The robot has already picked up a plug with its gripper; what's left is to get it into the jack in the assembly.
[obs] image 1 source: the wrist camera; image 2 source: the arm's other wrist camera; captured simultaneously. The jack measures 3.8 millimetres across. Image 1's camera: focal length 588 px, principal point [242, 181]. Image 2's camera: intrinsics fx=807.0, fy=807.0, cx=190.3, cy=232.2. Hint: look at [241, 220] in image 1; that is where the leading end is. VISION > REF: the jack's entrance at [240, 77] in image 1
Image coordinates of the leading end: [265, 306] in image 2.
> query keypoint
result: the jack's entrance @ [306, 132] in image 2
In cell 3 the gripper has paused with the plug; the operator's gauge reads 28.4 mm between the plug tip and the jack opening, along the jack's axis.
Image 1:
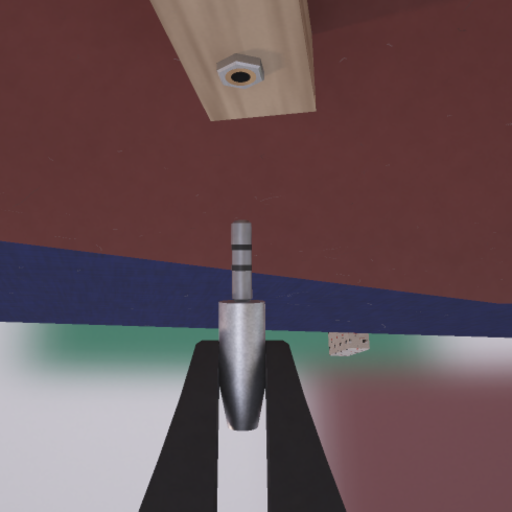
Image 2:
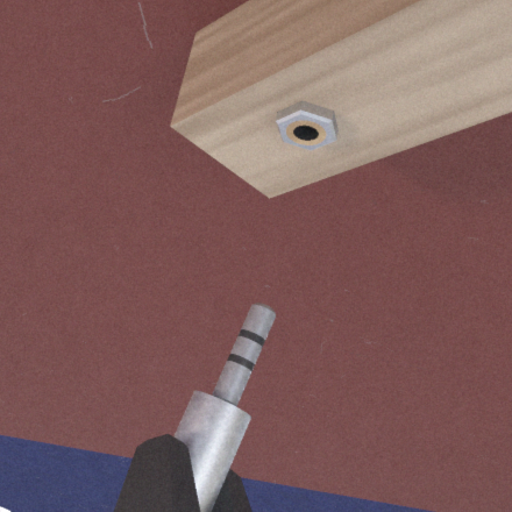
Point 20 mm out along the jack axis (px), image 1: [240, 172]
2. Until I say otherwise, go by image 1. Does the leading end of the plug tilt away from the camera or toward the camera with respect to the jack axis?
Toward
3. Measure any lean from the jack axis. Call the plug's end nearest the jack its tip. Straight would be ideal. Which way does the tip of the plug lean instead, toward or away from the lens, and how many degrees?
Toward the lens, 16°
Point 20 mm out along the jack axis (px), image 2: [285, 249]
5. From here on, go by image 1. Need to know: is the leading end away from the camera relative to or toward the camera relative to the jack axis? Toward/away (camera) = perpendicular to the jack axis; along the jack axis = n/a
Away
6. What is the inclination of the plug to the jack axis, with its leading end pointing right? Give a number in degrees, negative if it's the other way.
0
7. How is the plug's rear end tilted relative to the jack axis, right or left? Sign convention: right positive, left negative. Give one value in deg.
0
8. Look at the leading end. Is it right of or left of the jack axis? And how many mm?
0 mm
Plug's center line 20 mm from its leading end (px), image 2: [203, 448]
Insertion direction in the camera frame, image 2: [0.21, -0.86, 0.47]
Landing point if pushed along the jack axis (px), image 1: [241, 82]
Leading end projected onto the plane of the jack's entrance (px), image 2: [296, 136]
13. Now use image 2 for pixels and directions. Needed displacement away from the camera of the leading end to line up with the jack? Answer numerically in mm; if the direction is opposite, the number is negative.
-1
